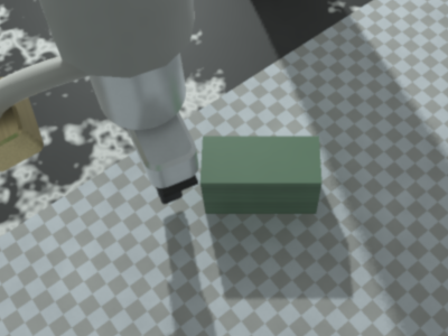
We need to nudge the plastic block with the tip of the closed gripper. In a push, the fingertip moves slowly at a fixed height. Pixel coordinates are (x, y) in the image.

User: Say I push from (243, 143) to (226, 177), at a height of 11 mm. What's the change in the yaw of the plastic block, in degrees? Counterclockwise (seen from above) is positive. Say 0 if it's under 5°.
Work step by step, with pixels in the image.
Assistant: In the image, it goes mostly down.
The center of mass is at (260, 175). Projected to the push's height, it's at (260, 184).
The push's line passes left of the center of mass.
Pushing down, left of the center of mass, turns it counterclockwise.
Answer: 28
